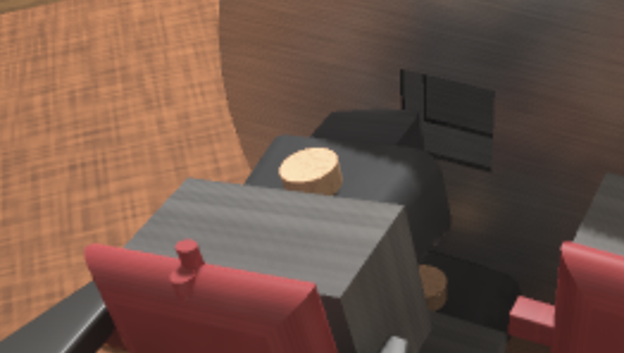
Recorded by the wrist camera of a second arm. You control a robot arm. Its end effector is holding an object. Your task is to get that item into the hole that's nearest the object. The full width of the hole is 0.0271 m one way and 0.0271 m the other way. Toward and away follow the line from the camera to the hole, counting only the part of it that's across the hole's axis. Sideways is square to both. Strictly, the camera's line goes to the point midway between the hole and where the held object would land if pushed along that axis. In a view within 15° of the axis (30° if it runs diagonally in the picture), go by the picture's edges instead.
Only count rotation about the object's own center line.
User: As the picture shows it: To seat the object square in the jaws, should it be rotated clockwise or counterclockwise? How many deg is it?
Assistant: Clockwise, 10°
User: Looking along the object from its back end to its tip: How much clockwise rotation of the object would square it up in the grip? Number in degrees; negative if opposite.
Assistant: 10
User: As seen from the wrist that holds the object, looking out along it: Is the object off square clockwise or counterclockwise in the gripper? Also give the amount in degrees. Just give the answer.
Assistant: Counterclockwise, 10°
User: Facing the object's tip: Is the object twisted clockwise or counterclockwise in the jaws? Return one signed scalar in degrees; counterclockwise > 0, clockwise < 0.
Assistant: -10
